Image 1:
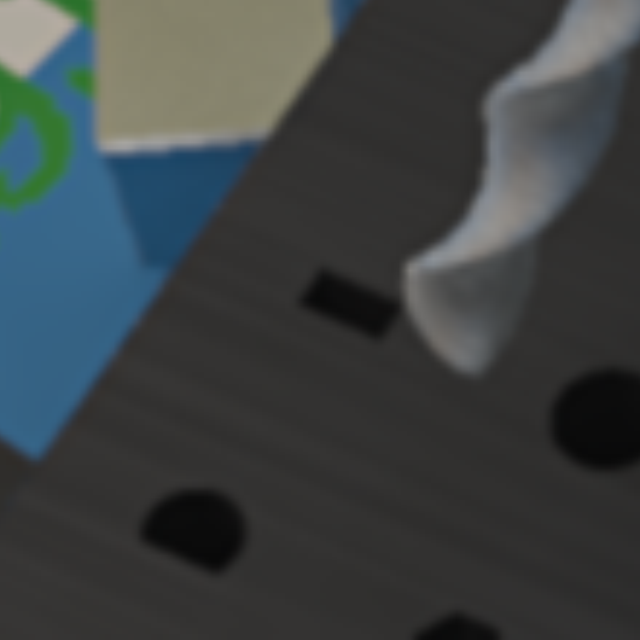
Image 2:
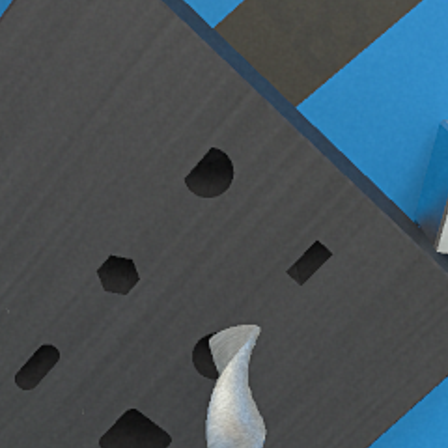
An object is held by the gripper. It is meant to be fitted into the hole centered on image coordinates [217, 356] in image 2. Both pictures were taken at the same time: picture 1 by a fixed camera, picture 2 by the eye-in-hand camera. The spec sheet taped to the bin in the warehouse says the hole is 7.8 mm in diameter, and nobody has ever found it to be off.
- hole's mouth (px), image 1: (608, 419)
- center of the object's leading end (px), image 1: (447, 328)
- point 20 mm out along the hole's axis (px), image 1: (572, 256)
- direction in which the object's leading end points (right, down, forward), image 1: [-0.43, 0.49, 0.76]
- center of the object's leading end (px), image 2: (234, 335)
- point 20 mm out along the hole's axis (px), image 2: (221, 419)
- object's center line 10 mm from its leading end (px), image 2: (235, 392)
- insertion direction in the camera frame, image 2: [0.00, -0.51, 0.86]
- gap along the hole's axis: 12.1 mm
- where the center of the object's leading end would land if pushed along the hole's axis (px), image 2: (231, 302)
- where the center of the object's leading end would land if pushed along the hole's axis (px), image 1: (473, 424)
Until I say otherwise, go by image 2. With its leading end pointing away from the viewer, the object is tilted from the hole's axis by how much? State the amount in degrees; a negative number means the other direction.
-23
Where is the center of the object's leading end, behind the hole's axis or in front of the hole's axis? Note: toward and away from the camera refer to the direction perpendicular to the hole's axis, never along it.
in front
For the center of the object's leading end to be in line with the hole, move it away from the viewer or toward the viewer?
away
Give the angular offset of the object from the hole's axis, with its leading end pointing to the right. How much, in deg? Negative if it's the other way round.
3
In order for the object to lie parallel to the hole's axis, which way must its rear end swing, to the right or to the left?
right
